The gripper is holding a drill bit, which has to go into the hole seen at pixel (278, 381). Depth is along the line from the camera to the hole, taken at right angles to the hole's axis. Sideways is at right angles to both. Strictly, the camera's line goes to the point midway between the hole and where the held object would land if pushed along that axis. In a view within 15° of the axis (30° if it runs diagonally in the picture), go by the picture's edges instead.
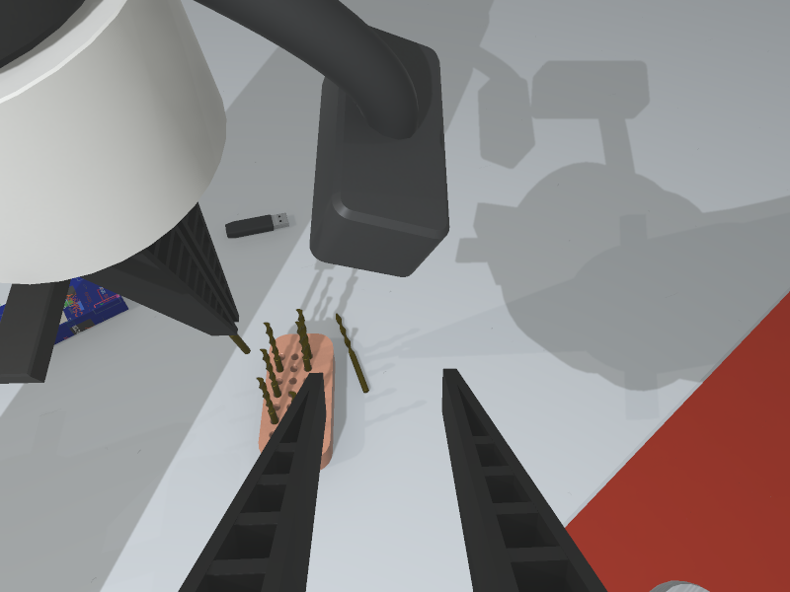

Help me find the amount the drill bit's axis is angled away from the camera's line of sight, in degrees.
25
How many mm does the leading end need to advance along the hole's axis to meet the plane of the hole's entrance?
34 mm
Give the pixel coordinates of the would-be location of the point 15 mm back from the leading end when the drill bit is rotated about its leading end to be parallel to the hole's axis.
(241, 335)
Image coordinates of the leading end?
(247, 351)
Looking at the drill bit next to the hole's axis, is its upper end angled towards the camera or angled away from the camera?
Towards
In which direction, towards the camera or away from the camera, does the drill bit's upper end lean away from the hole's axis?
Towards
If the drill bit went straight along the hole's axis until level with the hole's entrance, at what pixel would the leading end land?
(258, 382)
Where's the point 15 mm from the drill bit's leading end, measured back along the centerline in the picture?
(239, 342)
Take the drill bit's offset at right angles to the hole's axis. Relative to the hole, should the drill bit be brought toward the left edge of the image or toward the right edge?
It should be brought toward the right edge.
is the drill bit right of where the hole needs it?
no
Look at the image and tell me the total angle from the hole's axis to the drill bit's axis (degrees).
14
